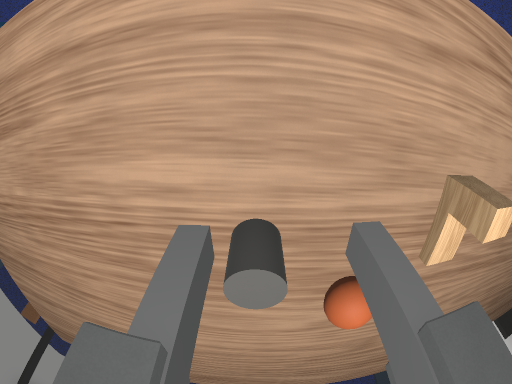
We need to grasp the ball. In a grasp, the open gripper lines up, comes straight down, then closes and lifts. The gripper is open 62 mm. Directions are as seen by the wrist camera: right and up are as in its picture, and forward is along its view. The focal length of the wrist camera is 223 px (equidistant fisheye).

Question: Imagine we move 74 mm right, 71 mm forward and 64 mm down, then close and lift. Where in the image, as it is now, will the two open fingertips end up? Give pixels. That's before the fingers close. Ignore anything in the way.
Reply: [321, 295] and [384, 286]

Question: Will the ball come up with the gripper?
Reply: Yes.

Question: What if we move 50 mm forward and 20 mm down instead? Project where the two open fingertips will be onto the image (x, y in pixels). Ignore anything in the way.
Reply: [226, 254] and [317, 252]

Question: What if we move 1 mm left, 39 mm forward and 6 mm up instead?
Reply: [222, 217] and [322, 216]
